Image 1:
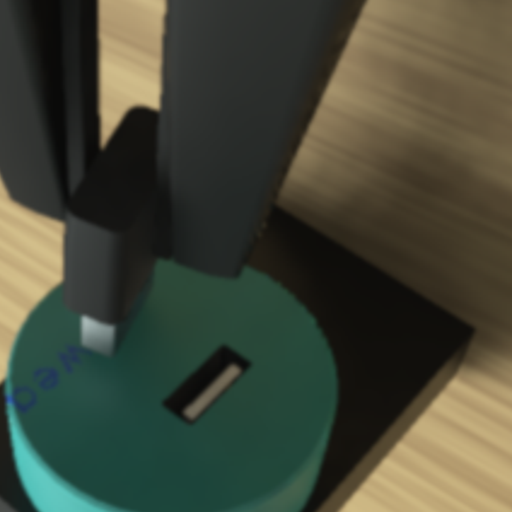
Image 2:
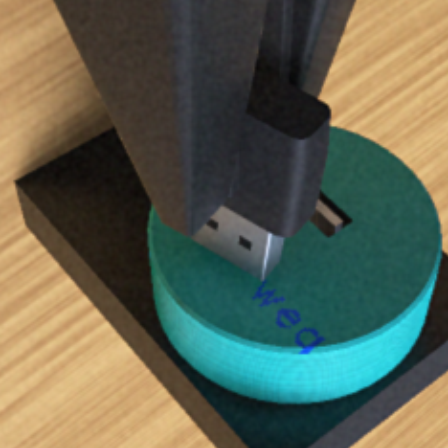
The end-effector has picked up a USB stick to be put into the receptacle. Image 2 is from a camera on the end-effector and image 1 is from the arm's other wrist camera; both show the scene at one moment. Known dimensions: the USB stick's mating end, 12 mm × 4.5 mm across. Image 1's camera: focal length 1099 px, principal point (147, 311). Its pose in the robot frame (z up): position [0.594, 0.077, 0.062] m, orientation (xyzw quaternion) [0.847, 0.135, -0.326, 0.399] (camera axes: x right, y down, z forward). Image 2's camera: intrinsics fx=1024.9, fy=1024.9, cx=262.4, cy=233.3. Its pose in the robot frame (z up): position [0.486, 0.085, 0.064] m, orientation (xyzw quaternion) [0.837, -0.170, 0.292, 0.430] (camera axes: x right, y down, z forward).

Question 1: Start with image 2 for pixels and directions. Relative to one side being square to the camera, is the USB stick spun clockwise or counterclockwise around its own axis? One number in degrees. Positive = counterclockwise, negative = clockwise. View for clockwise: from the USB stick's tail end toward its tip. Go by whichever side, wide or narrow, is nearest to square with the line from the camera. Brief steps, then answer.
Across its tip, its midline runs from (198, 228) to (271, 271)
Square to the camera, that would run from (190, 243) to (278, 255)
So it's rolled about 29° clockwise
Answer: -29

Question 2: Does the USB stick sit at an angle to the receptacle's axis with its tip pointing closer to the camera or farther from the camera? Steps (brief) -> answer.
If it were straight, the USB stick would be seen about 37° from end-on
It's seen about 39° from end-on
Its tail end leans 39 - 37 = 2° farther from the camera, so its tip points closer to the camera
Answer: closer

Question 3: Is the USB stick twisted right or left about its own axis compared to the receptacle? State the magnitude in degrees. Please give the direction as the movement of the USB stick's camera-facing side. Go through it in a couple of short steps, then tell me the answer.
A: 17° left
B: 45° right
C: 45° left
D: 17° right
Across its tip, its midline runs from (198, 228) to (271, 271)
Matched to the receptacle, that would run from (207, 221) to (262, 278)
So it's rolled about 17° right
Answer: D

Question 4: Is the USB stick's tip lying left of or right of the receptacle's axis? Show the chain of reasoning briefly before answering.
Tip at (234, 249), receptacle at (312, 202)
Gap along the axis ≈ 1.4 mm
Pushed straight in, it lands at (234, 256)
Its miss has a component of 74.8 px left
Scale that way ≈ 7.19 px/mm
Offset = 74.8 / 7.19 = 10.4 mm
Answer: left

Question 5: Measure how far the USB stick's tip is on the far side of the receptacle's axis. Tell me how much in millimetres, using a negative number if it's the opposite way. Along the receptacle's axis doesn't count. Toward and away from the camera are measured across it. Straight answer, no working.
-10.1

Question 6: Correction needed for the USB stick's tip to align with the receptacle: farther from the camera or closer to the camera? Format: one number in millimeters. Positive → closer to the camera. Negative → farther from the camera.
-10.1
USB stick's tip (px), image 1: (117, 316)
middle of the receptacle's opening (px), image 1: (207, 383)
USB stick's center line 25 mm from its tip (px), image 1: (127, 190)
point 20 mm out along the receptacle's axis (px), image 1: (219, 281)
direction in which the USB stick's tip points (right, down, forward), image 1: [-0.06, 0.55, 0.83]
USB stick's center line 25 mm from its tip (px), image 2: (252, 116)
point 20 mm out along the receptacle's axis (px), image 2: (321, 102)
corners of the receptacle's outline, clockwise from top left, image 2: (271, 184), (296, 168), (354, 221), (328, 238)
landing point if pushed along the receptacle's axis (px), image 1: (117, 323)
